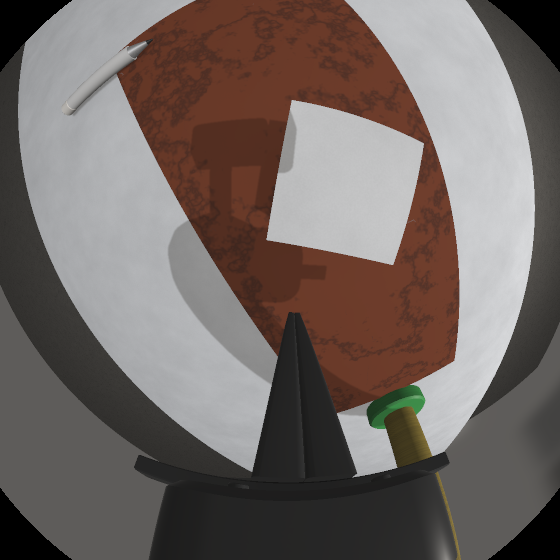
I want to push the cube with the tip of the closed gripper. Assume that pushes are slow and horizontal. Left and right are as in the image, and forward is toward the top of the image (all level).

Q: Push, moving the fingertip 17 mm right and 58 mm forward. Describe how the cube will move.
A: It slides along with almost no turn.

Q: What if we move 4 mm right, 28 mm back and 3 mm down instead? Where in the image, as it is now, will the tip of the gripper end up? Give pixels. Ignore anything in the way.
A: (298, 350)

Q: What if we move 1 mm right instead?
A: (295, 320)

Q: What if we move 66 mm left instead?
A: (189, 317)

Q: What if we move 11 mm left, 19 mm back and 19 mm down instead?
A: (276, 326)

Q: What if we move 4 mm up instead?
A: (293, 324)

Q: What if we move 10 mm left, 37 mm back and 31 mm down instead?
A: (277, 335)

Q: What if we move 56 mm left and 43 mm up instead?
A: (178, 368)

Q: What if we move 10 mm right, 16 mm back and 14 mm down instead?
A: (305, 327)
